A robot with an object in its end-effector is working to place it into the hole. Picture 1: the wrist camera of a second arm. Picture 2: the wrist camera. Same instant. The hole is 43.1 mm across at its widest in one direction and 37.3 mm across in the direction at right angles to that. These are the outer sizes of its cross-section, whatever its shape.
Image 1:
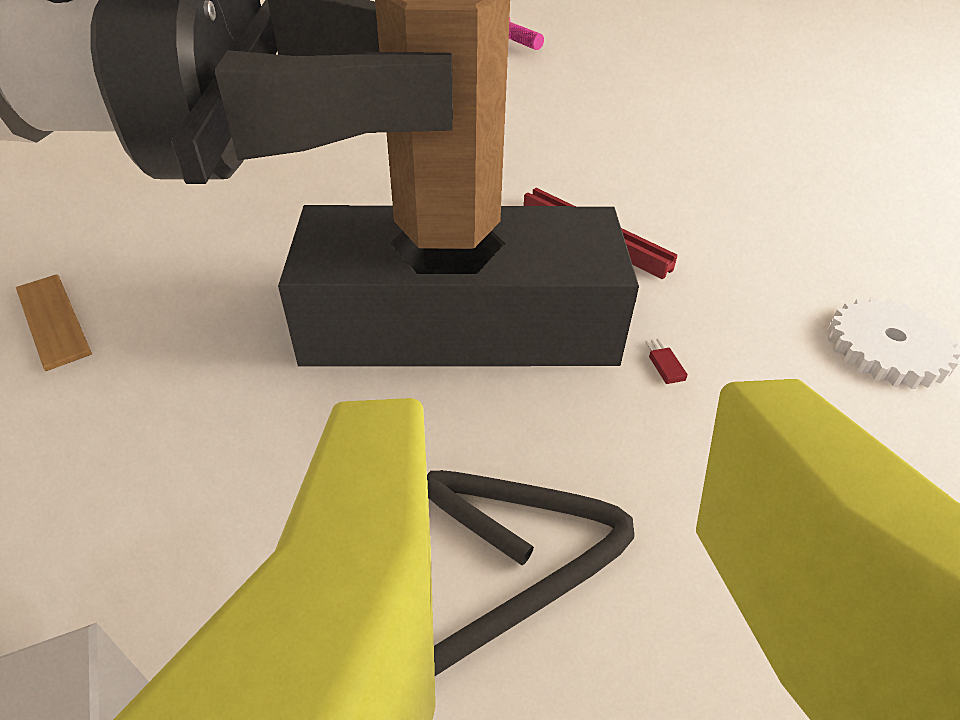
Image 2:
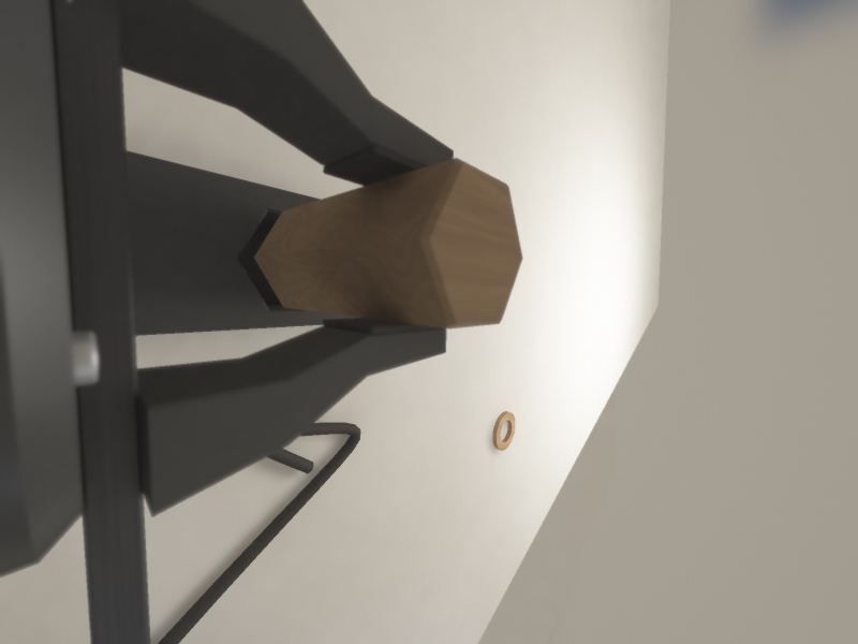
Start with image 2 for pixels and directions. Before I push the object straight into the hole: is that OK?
Yes. It's lined up and straight, so push it straight in.
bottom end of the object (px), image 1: (447, 223)
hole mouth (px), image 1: (447, 243)
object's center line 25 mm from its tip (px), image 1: (446, 163)
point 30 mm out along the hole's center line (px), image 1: (446, 173)
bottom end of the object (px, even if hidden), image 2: (307, 262)
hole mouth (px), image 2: (296, 263)
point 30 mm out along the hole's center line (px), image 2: (337, 260)
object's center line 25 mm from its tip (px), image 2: (343, 260)
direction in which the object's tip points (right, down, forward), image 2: [-0.74, -0.09, 0.67]
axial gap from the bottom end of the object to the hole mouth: 8.8 mm
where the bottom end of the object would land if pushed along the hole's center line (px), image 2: (296, 263)
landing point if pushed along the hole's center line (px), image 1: (447, 243)
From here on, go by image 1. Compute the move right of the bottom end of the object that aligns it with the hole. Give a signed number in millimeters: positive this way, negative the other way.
-0.1
